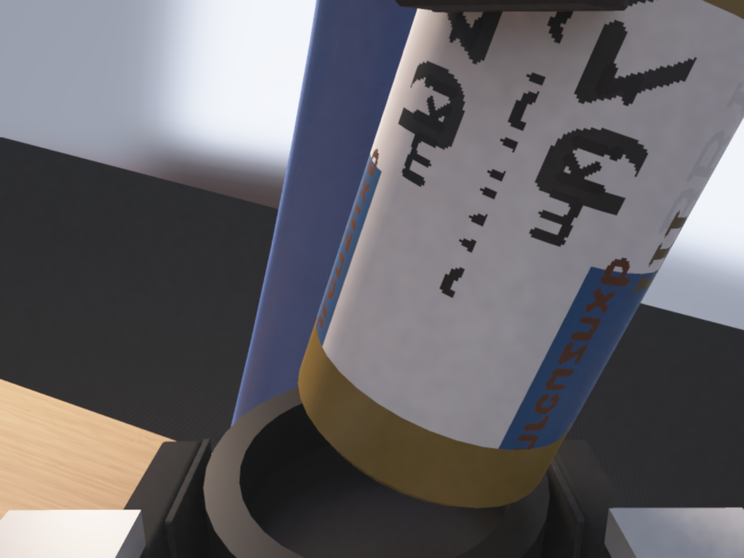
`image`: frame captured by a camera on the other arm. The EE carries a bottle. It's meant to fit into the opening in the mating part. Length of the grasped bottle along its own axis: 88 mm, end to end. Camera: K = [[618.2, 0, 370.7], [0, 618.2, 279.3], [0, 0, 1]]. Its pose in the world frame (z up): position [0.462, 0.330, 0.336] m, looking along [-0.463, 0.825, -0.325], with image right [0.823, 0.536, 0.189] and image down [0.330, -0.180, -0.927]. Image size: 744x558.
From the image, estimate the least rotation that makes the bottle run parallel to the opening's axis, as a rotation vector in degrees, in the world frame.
[8, -15, -1]
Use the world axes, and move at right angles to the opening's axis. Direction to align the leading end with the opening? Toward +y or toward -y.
-y
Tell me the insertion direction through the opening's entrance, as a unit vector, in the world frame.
[0.12, 0.14, -0.98]
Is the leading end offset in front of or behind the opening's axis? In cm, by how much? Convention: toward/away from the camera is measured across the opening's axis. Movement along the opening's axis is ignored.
0.26 cm in front
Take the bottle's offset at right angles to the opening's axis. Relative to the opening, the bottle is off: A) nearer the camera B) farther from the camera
A
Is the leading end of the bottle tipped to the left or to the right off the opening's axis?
left
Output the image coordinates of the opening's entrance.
[376, 462]
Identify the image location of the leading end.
[418, 418]
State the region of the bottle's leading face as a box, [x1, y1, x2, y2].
[308, 352, 525, 506]
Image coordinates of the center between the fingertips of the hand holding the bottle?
[599, 23]
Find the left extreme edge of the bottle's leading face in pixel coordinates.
[309, 384]
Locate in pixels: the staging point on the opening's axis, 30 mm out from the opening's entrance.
[380, 292]
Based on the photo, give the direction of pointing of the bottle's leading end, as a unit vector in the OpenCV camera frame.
[-0.31, 0.87, 0.38]
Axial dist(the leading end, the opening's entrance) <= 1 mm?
no
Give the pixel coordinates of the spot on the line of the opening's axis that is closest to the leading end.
[377, 406]
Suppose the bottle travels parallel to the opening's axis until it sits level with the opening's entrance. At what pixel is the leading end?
[415, 475]
